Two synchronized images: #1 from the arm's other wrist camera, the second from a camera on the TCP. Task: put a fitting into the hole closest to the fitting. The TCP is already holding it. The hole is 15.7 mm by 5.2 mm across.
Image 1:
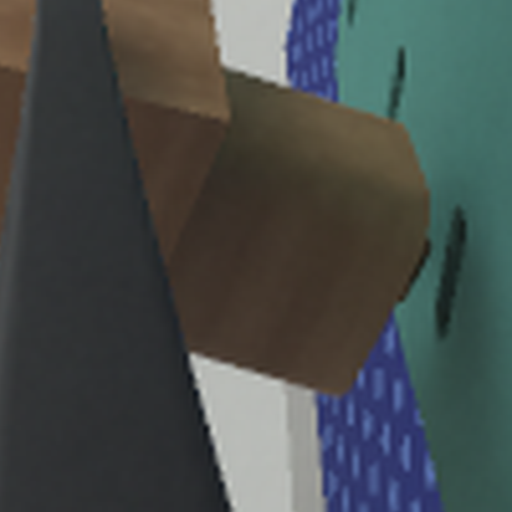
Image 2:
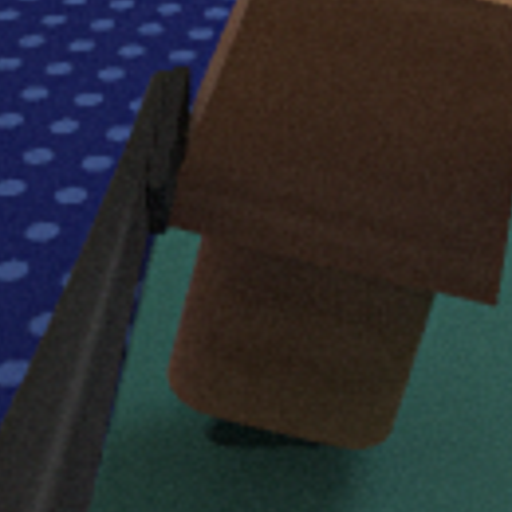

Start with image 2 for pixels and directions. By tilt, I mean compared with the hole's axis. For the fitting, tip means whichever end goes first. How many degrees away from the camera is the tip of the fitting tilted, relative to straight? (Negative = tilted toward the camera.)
4°
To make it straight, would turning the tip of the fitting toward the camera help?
Yes
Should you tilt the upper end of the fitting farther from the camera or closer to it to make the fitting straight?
farther
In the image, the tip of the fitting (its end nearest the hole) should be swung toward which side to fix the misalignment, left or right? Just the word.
right
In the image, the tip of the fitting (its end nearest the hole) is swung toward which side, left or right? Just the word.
left
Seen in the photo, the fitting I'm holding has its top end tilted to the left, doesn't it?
No
